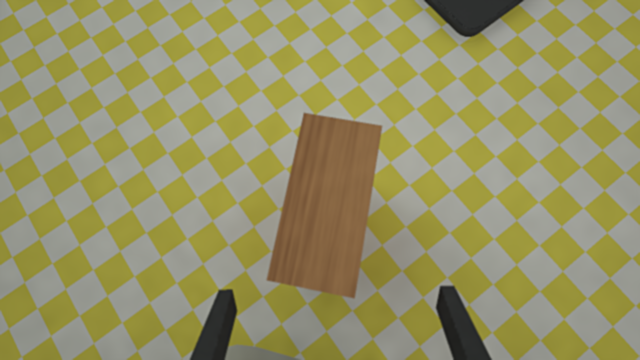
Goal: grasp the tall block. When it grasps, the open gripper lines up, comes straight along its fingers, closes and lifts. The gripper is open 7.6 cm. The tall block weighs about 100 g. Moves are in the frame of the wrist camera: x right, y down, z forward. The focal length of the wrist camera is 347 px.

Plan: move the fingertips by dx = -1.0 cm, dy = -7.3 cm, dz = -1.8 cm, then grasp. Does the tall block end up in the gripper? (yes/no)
no

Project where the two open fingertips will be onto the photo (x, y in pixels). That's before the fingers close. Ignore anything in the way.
(192, 96) and (425, 89)

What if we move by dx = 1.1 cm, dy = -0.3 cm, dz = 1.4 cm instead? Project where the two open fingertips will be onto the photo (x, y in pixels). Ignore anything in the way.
(268, 282) and (451, 278)

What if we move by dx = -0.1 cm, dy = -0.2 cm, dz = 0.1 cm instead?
(234, 294) and (434, 291)
